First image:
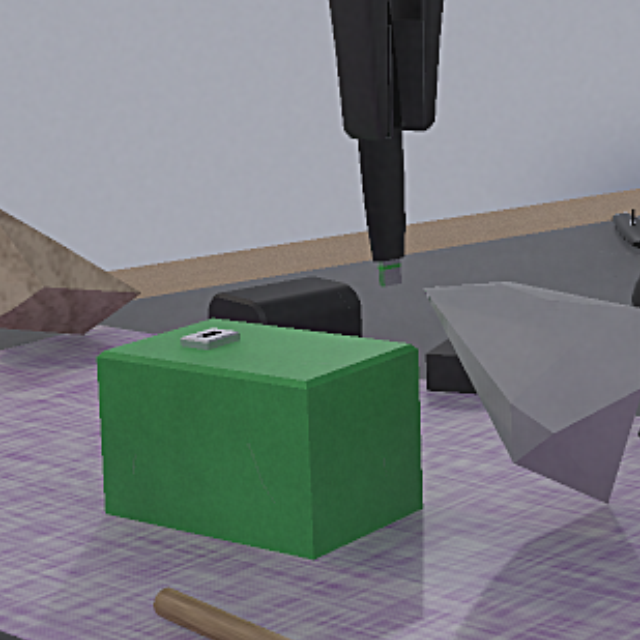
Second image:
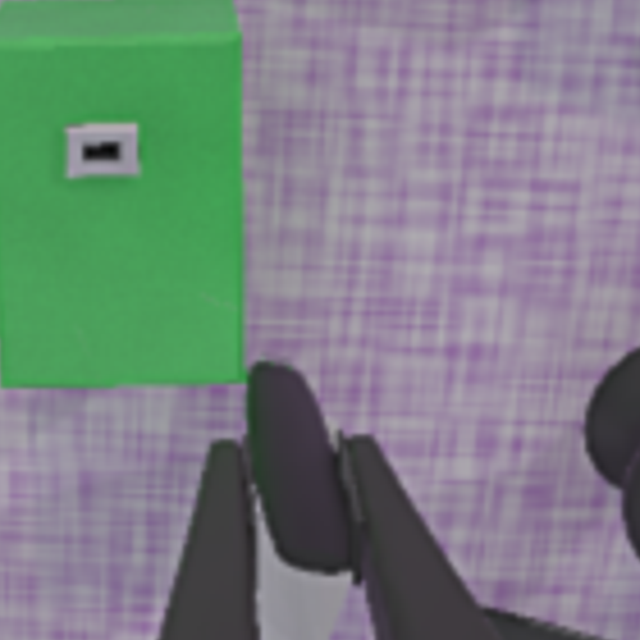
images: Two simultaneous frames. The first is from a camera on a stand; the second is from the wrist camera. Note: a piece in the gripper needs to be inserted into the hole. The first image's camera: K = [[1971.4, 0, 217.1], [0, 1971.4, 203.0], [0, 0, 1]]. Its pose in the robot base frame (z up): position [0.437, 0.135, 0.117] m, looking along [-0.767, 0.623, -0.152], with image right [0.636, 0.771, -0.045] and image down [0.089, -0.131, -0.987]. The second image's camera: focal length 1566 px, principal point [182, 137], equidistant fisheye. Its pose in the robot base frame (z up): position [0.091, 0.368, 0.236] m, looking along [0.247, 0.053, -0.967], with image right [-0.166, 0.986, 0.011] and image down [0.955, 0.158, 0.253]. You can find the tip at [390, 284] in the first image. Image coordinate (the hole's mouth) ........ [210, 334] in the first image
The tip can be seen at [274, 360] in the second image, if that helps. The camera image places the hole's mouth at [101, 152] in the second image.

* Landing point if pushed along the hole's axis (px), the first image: [392, 326]

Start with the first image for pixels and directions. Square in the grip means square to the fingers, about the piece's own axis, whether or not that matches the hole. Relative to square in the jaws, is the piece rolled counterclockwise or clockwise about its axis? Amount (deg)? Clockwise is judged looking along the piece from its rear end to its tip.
Unclear from this view: somewhere between 34° clockwise and 1° counterclockwise. A closer look or another angle would help.
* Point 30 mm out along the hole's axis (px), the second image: [91, 220]

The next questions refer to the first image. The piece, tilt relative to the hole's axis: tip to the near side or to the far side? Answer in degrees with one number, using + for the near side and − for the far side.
2
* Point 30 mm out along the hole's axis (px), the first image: [202, 180]
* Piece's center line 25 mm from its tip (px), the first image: [381, 155]
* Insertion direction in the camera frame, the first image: [0.05, 0.99, 0.15]
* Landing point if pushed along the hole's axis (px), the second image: [270, 337]
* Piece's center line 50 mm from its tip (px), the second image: [306, 523]
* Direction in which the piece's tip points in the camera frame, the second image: [-0.01, -0.21, 0.98]
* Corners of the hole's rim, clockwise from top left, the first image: [197, 336], [213, 331], [222, 332], [206, 337]

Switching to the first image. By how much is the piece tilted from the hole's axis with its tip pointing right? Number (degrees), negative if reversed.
2

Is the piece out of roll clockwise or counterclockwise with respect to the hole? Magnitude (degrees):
Hard to tell from this view: probably between 22° clockwise and 12° counterclockwise. A closer look or another angle would help.
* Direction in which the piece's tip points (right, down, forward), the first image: [0.08, 0.99, 0.12]
